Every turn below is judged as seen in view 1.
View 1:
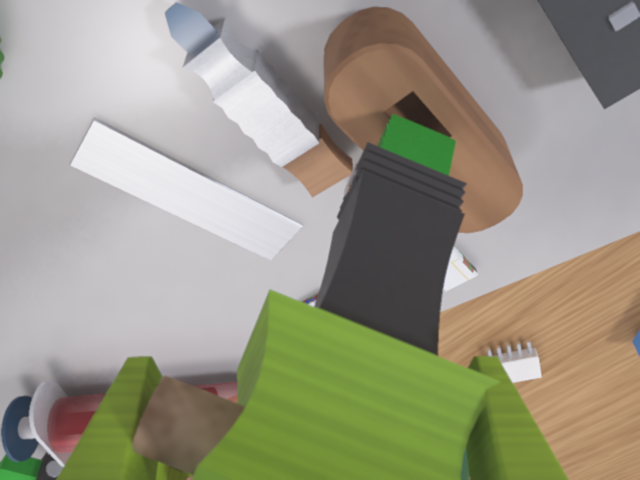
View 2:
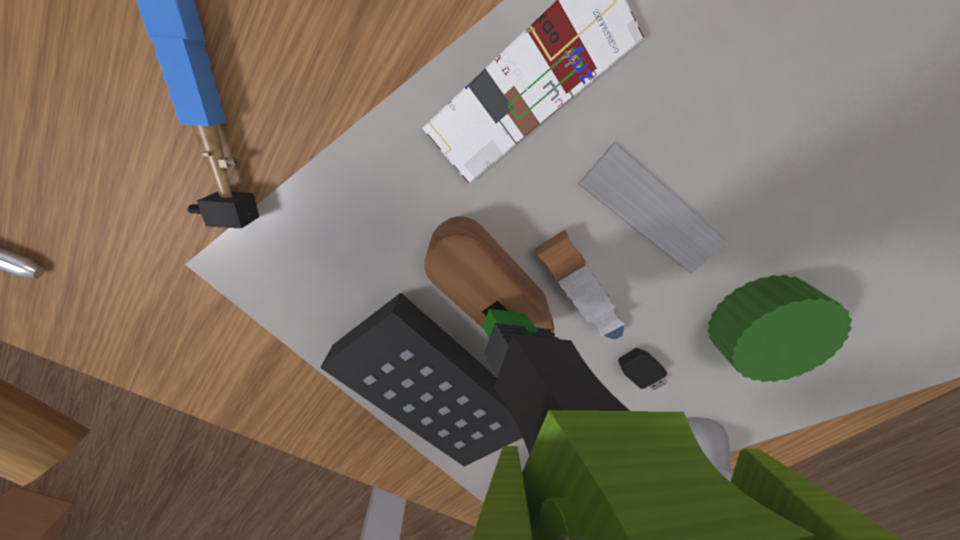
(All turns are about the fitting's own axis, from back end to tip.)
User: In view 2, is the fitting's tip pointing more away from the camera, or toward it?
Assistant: away
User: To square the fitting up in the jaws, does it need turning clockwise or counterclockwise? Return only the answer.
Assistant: counterclockwise
